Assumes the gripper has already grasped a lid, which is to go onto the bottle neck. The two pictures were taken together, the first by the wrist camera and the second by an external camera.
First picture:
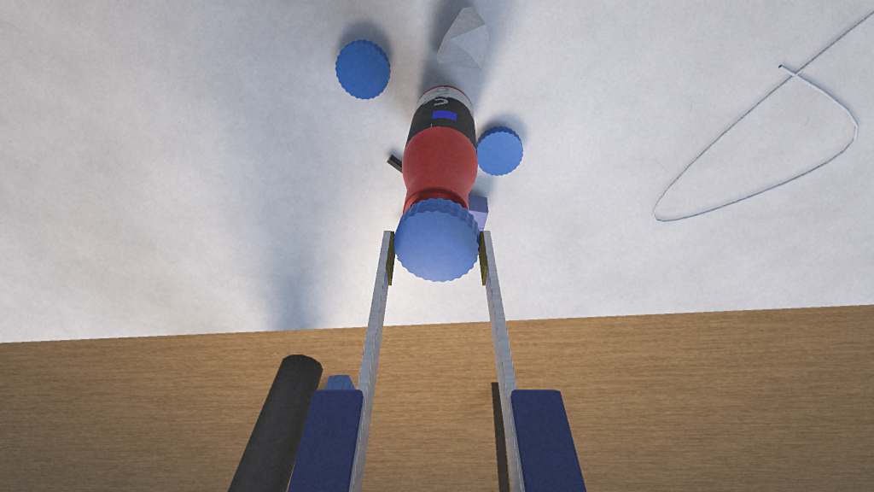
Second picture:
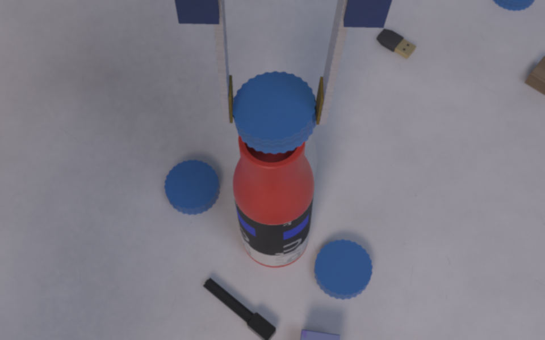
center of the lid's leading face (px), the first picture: x=438, y=234
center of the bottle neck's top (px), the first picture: x=435, y=216
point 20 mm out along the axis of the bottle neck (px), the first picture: x=433, y=241
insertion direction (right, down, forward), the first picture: [0.05, -0.62, 0.78]
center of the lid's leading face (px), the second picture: x=276, y=118
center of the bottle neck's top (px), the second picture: x=271, y=138
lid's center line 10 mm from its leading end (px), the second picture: x=273, y=106
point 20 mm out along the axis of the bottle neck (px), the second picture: x=270, y=116
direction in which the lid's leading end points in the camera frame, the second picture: [0.09, 0.49, 0.87]
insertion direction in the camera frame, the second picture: [0.01, 0.43, 0.90]
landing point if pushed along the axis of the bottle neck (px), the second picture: x=276, y=136
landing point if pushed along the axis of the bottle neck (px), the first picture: x=440, y=214

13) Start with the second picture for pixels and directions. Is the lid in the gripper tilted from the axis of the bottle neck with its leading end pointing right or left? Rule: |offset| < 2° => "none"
right

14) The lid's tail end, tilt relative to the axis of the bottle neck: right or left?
left

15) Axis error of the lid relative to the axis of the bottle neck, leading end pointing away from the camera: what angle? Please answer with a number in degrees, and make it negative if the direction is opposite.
-3.7

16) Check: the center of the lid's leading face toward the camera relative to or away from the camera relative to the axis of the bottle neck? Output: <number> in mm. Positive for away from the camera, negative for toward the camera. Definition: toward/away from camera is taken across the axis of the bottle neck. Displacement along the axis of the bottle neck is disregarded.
1.0
